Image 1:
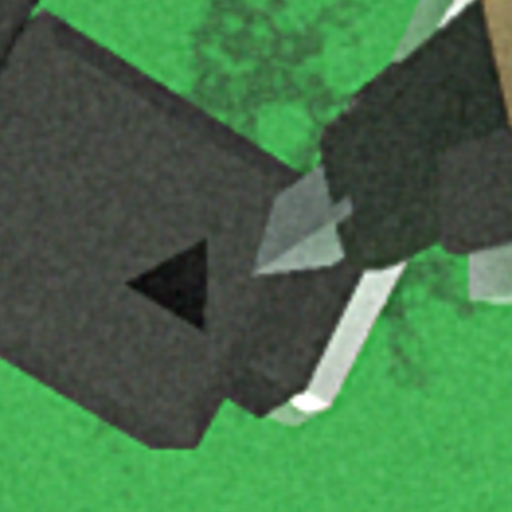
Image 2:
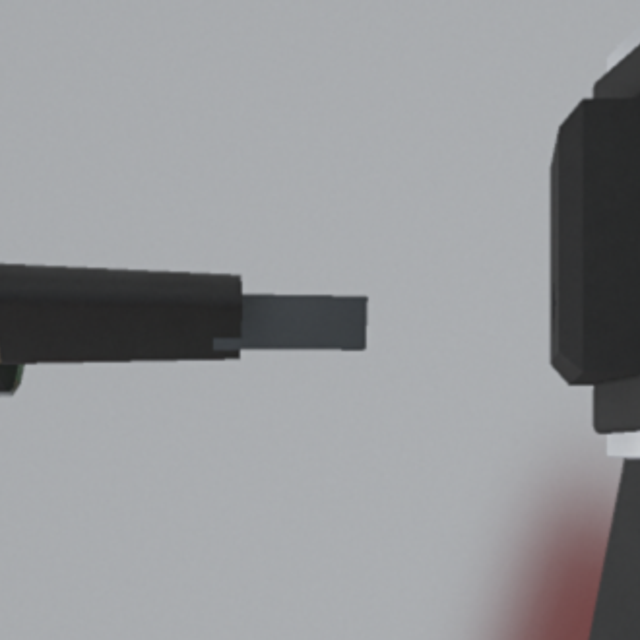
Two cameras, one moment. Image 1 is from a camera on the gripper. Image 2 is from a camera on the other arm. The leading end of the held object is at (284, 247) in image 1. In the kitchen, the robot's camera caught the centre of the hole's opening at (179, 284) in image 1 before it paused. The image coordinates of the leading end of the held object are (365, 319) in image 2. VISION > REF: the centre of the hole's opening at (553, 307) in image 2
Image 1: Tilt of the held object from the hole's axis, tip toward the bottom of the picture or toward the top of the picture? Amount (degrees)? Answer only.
Down, 11 degrees
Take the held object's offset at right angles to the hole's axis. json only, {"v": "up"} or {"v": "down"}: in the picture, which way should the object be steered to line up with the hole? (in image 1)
{"v": "down"}
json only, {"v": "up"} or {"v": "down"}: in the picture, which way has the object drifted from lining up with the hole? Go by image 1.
{"v": "up"}
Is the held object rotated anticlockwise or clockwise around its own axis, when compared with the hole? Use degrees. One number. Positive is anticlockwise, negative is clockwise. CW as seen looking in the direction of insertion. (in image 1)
40
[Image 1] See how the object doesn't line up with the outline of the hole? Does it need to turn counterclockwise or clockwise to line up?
clockwise
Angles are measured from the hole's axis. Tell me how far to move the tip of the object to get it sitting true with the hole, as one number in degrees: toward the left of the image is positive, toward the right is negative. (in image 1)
-7°
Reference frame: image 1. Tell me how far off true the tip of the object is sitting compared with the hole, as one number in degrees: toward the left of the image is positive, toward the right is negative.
7°
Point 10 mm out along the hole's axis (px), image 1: (208, 277)
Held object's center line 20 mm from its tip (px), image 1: (401, 167)
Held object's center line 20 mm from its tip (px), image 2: (181, 317)
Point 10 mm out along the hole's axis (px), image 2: (465, 307)
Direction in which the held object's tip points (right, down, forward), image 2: [0.98, -0.01, 0.22]
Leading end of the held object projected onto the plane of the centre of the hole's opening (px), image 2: (554, 319)
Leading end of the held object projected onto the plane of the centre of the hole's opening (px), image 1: (214, 266)
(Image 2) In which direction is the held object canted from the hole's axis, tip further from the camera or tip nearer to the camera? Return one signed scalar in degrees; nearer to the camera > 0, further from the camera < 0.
-13
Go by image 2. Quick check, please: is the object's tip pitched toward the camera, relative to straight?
No
